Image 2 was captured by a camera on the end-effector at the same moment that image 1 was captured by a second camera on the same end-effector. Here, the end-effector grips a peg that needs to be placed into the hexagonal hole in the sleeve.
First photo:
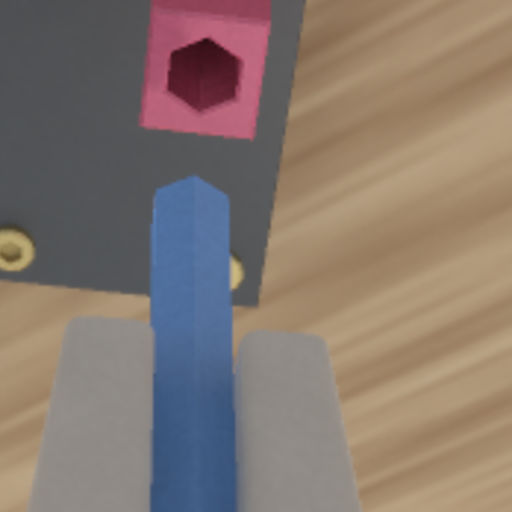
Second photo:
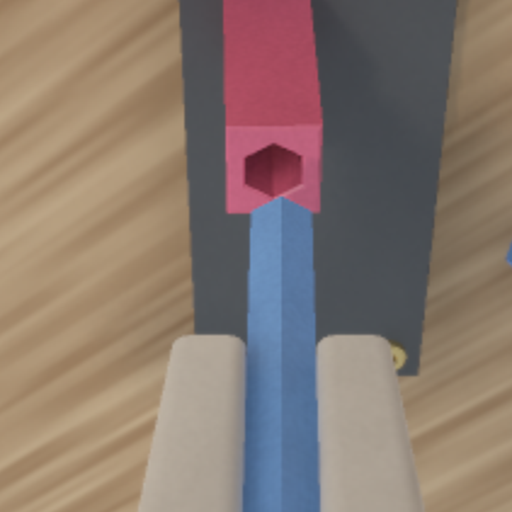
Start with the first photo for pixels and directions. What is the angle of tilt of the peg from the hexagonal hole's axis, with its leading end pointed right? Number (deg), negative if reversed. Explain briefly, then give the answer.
Leading end at [190, 208]
30 mm back along its center line: [189, 430]
If it were straight, that would be at [178, 407]
The difference has a component of 12.9 px right
At about 13.16 px/mm, that's 12.9 / 13.16 = 1.0 mm
Its rear end leans asin(1.0 / 30) = 2° that way, so its leading end points left
=> -2

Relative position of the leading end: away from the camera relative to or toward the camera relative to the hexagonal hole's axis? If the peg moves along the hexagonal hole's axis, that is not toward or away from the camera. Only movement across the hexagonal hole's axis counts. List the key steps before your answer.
The first photo: leading end at [190, 208], hexagonal hole at [203, 76]
The second photo: leading end at [281, 224], hexagonal hole at [274, 172]
Let g be the gap along the axis, d the offset away from the first photo's camera, and s the offset to the right in the first photo
s ≈ -0.5 mm
In the first photo it looks 11.5 mm out along the axis: 0.43 g + 0.9 d = 11.5
In the second photo it looks 5.5 mm out along the axis: 0.58 g - 0.82 d + 0.01 s = 5.5
Solving: g = 16.4 mm, d = 4.9 mm
=> Away

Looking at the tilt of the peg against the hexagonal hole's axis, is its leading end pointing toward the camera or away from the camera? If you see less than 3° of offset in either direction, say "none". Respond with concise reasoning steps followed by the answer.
If it were straight, the peg would be seen about 30° from end-on
It's seen about 34° from end-on
Its rear end leans 34 - 30 = 4° away from the camera, so its leading end points toward the camera
=> Toward
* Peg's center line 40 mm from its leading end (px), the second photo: [281, 481]
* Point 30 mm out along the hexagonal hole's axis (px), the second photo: [283, 343]
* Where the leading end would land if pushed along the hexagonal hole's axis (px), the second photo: [276, 136]
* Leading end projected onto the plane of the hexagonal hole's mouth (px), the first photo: [195, 123]

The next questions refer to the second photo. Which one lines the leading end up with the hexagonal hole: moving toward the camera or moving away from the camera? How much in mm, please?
Away, 4.9 mm

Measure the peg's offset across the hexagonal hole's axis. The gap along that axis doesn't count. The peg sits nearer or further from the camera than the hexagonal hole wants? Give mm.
Nearer, 4.9 mm.
